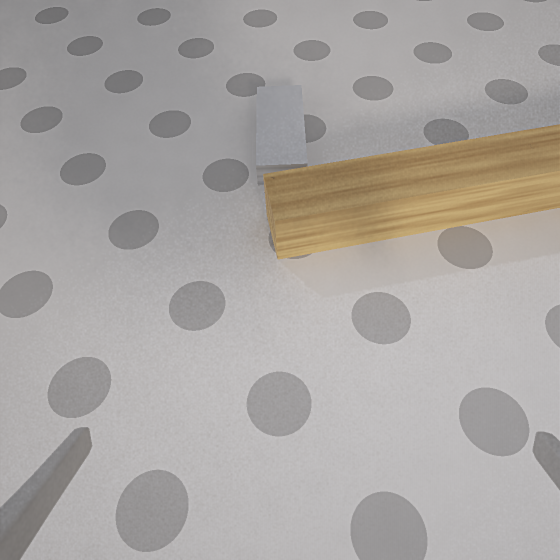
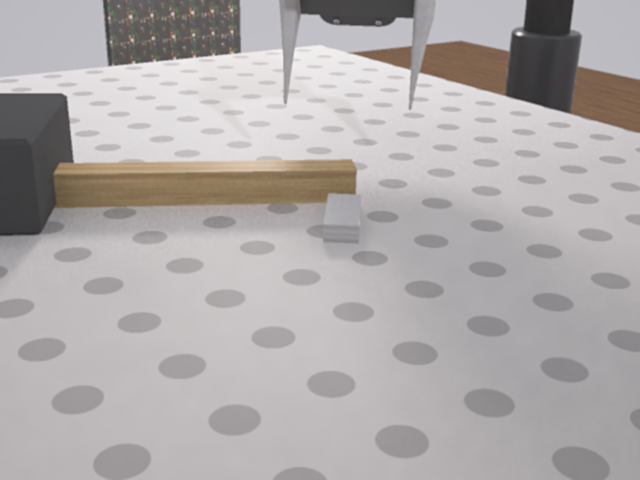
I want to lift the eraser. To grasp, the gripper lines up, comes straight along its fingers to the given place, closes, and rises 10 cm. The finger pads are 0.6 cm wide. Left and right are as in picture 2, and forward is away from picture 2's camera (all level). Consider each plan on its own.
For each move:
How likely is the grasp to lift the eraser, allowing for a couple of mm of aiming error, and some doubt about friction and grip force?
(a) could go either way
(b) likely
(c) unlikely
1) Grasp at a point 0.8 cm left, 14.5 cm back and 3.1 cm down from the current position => b
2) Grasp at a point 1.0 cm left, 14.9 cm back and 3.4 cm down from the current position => b
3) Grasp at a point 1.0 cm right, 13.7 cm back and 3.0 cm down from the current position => b
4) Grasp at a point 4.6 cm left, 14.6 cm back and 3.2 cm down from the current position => c
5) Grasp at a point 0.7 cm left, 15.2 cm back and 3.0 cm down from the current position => b
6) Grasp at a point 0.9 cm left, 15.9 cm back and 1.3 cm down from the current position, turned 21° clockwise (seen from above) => c
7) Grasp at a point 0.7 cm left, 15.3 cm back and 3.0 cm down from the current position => a
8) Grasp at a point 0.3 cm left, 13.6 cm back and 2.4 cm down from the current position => c
